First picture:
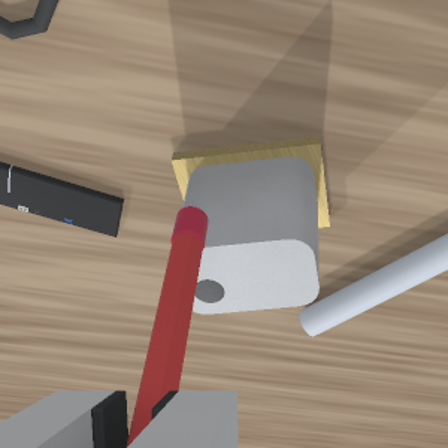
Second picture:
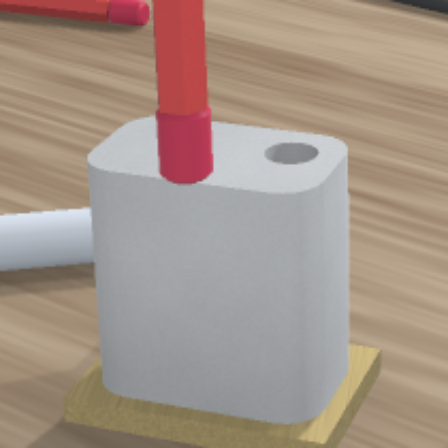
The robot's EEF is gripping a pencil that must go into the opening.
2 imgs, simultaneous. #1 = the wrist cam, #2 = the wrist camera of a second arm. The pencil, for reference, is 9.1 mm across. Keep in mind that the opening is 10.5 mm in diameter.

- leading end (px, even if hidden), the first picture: (192, 217)
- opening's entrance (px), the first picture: (209, 291)
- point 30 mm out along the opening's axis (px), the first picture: (199, 356)
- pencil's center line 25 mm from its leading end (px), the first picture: (181, 274)
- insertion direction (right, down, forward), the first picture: [0.00, -0.75, 0.66]
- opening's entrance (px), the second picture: (291, 153)
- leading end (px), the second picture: (186, 175)
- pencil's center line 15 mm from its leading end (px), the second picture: (182, 93)
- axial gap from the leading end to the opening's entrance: 10.2 mm
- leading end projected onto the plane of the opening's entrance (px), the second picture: (189, 230)
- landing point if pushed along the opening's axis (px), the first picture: (197, 197)

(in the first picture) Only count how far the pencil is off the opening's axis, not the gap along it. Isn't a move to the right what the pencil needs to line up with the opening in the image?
Yes

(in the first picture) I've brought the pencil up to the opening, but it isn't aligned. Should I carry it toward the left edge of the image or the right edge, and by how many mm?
The right edge, 8.6 mm

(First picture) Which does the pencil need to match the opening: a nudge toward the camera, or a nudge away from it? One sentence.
It needs a nudge away from the camera.

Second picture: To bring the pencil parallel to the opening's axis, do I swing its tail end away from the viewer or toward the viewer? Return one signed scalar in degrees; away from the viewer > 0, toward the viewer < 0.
0

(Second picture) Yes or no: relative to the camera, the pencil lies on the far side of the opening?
No

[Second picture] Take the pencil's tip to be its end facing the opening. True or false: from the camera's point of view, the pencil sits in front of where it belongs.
True
